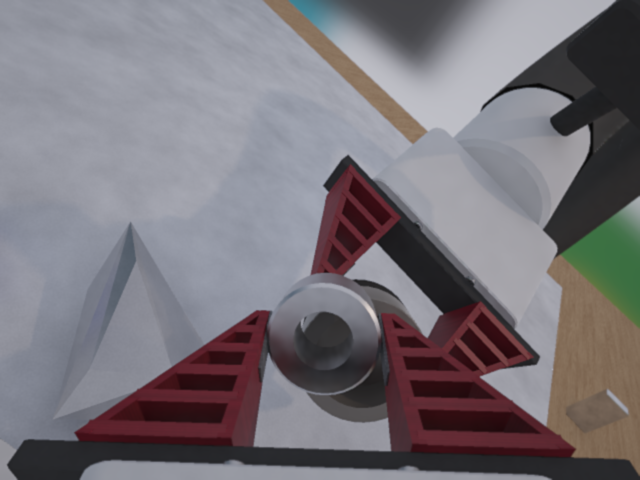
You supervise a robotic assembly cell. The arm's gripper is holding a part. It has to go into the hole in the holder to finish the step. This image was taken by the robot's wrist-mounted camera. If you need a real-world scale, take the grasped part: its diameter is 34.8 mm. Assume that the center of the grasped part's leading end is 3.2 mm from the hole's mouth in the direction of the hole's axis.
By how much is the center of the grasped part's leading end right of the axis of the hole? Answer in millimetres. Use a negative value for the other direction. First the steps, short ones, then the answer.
Leading end at (326, 322), hole at (362, 361)
Gap along the axis ≈ 3.2 mm
Pushed straight in, it lands at (326, 319)
Its miss has a component of 31.4 px left
Scale that way ≈ 2.78 px/mm
Offset = 31.4 / 2.78 = 11.3 mm
So: -11.3
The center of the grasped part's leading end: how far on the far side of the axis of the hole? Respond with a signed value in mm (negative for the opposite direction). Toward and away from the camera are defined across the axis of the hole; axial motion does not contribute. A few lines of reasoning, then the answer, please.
Leading end at (326, 322), hole at (362, 361)
Gap along the axis ≈ 3.2 mm
Pushed straight in, it lands at (326, 319)
Its miss has a component of 45.9 px toward the camera
Scale that way ≈ 2.67 px/mm
Offset = 45.9 / 2.67 = 17.2 mm
So: -17.2
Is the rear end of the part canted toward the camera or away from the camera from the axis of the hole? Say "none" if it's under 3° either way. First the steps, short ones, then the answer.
If it were straight, the part would be seen about 19° from end-on
It's seen about 17° from end-on
Its rear end leans 19 - 17 = 2° toward the camera, so its leading end points away from the camera
So: none
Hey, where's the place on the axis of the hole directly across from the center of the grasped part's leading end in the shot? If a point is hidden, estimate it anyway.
(363, 365)
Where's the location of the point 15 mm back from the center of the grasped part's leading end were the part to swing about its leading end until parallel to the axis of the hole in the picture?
(326, 338)
